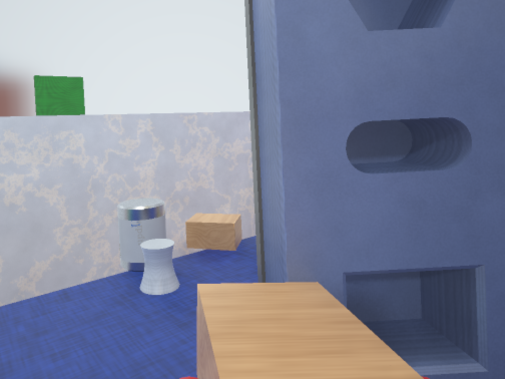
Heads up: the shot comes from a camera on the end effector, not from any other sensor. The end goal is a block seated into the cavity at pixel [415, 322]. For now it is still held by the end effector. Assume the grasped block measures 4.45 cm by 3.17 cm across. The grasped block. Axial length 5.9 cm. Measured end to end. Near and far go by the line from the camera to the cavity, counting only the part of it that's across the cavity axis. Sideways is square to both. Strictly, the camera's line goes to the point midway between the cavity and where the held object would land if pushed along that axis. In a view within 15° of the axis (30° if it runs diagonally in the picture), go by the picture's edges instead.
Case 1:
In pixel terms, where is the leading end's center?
[257, 326]
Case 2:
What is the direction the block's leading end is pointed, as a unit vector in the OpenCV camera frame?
[-0.06, 0.01, 1.00]
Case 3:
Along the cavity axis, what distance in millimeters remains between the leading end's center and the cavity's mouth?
1.7 mm
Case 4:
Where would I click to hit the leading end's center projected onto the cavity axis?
[418, 324]
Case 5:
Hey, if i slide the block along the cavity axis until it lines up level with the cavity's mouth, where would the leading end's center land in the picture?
[256, 323]
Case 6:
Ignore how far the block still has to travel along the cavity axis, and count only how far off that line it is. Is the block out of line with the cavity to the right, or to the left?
left
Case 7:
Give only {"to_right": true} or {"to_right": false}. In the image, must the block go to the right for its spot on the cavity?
{"to_right": true}
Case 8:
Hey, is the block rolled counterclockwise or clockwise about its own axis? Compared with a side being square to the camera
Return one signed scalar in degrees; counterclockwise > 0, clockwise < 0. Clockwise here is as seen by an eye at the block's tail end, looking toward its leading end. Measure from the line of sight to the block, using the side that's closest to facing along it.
-27
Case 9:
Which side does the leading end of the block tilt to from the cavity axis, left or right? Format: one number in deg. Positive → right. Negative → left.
-3
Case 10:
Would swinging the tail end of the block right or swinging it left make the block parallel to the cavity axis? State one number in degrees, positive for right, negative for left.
-3
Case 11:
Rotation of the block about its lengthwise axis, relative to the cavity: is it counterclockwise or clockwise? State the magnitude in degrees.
Clockwise, 3°
